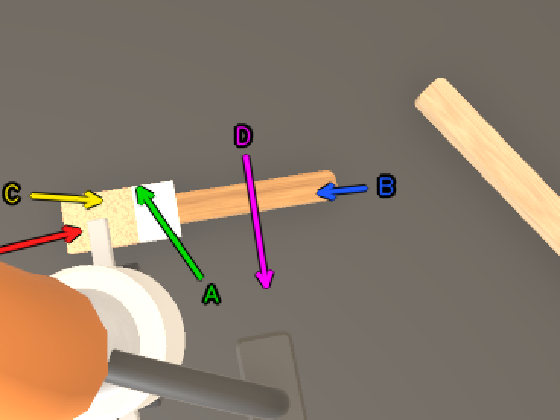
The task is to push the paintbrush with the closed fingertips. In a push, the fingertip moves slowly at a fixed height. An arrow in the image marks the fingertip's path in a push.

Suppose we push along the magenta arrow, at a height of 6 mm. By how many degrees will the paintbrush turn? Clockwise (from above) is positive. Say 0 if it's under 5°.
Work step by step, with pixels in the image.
The push goes from [245, 156] to [266, 285].
In the image, it goes mostly down.
The center of mass is at [181, 208].
The push's line passes right of the center of mass.
Pushing down, right of the center of mass, turns it clockwise.
Answer: 45
